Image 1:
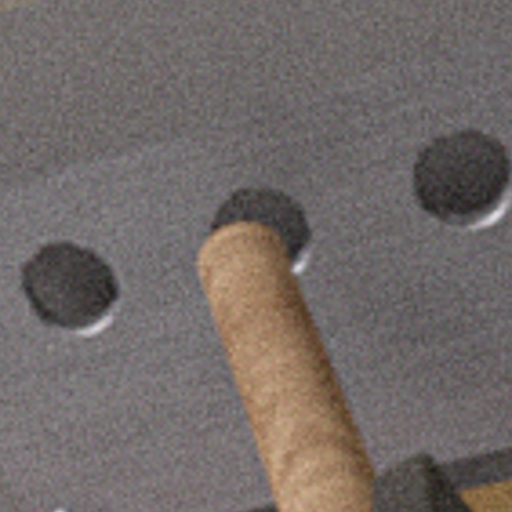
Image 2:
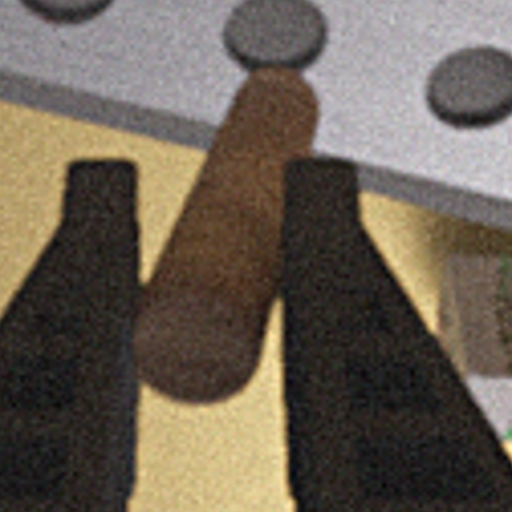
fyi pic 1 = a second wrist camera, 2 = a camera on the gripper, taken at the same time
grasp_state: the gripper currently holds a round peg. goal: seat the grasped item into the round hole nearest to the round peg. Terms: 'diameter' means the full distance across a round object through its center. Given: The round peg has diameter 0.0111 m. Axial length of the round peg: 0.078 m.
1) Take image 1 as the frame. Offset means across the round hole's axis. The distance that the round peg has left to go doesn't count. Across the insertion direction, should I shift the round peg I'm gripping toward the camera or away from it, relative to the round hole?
I should shift it away from the camera.
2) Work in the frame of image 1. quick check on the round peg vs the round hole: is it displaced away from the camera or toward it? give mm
toward the camera, 2.2 mm
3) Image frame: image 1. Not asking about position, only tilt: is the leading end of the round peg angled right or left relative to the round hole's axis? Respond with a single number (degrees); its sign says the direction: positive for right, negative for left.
-19
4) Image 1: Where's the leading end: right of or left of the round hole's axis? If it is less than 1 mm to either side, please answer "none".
Left
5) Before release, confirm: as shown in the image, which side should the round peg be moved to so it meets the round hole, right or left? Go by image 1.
Right
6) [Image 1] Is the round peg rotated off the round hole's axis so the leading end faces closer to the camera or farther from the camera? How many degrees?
9° closer
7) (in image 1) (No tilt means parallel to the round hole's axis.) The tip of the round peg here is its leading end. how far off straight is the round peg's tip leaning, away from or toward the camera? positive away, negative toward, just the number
-9°
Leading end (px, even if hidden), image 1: (240, 256)
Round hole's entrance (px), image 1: (261, 236)
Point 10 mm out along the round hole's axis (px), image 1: (255, 268)
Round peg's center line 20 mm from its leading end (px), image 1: (278, 358)
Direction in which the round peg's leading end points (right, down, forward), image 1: [-0.28, -0.74, 0.62]
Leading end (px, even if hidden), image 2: (276, 109)
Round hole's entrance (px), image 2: (275, 35)
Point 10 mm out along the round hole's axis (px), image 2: (277, 78)
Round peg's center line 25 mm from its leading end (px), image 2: (257, 164)
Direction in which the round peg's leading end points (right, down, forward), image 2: [0.12, -0.34, 0.93]
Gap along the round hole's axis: 12.3 mm
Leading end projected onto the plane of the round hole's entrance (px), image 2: (273, 56)
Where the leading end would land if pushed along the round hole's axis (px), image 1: (248, 217)
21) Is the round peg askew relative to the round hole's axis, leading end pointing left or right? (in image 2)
Right
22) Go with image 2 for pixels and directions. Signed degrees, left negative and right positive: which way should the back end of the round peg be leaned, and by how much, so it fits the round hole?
+6°
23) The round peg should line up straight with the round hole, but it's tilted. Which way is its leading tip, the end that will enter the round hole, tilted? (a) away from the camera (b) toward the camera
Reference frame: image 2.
a
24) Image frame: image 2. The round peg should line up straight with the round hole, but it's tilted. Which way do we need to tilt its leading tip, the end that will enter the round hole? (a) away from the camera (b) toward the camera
b
